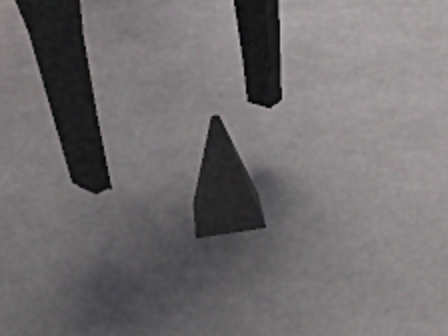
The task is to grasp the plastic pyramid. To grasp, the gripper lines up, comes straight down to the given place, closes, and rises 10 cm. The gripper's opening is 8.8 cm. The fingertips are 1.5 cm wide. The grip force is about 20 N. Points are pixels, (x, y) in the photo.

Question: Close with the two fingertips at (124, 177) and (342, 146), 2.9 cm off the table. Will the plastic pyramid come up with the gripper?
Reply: Yes
